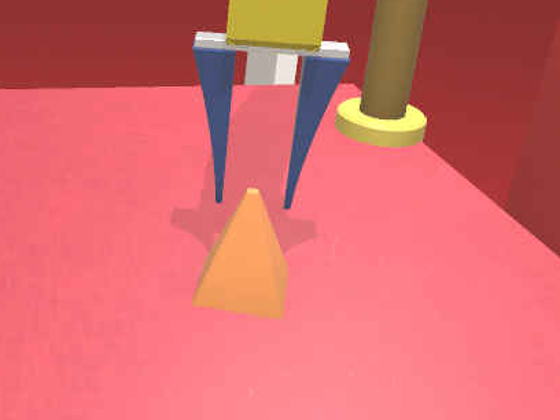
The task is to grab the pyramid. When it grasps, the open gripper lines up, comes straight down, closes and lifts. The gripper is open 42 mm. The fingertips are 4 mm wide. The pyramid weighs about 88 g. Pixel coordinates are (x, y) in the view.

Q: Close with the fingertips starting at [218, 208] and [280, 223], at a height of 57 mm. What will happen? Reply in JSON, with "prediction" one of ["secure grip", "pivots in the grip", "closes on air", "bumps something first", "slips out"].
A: {"prediction": "secure grip"}
